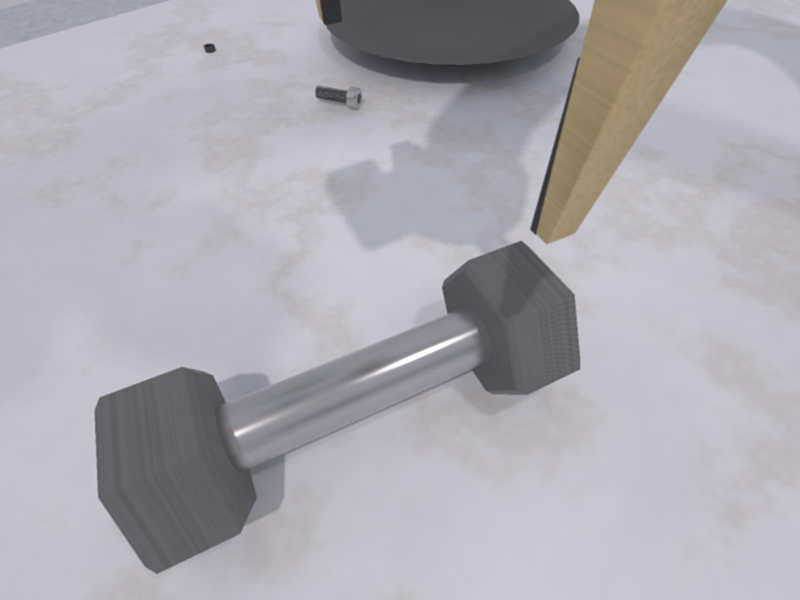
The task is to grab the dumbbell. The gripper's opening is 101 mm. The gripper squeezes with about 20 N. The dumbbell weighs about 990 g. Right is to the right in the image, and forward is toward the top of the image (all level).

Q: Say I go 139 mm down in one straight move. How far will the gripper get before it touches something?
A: About 127 mm
